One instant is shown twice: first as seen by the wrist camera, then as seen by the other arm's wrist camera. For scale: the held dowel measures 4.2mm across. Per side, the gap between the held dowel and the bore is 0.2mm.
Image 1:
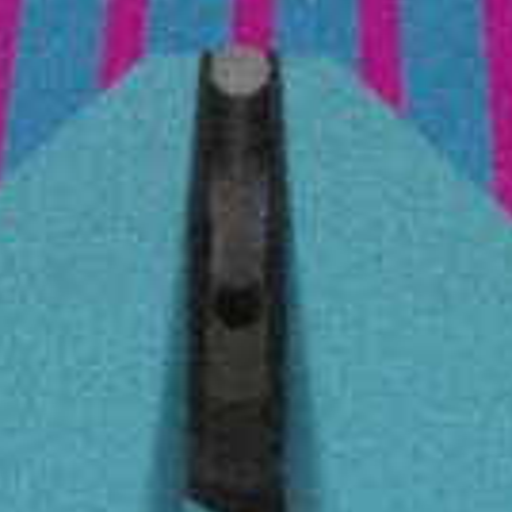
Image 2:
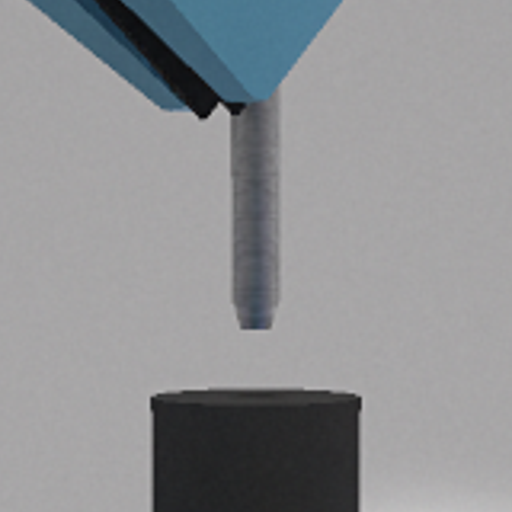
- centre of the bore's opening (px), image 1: [237, 302]
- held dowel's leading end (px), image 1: [237, 275]
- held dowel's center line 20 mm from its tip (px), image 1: [239, 165]
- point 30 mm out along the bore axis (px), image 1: [239, 138]
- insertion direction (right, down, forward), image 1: [0.01, 0.55, 0.84]
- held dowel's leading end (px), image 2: [255, 329]
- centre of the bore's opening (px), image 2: [255, 396]
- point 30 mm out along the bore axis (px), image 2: [255, 34]
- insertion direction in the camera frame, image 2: [0.00, 0.98, 0.19]
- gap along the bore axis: 5.8 mm
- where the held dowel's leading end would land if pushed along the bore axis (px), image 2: [255, 396]
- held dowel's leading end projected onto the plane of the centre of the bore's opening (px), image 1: [237, 303]
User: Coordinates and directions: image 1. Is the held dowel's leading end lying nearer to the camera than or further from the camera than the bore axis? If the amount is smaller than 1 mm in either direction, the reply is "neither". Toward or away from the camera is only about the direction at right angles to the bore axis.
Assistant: neither
